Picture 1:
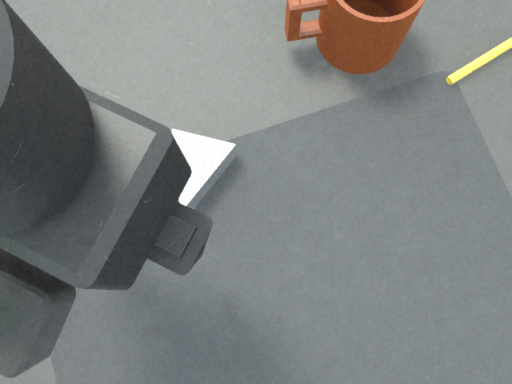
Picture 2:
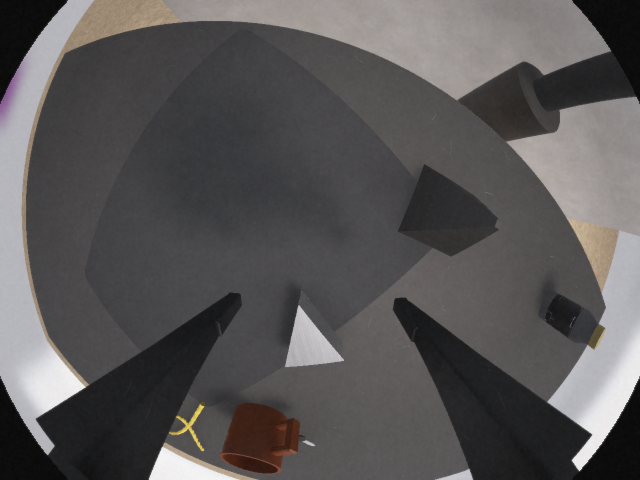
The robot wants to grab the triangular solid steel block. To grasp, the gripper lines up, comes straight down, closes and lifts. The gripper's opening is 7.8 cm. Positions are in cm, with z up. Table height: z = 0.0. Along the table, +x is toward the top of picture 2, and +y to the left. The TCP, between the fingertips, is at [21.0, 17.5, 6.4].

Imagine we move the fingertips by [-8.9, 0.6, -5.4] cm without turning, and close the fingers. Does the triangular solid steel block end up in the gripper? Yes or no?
No
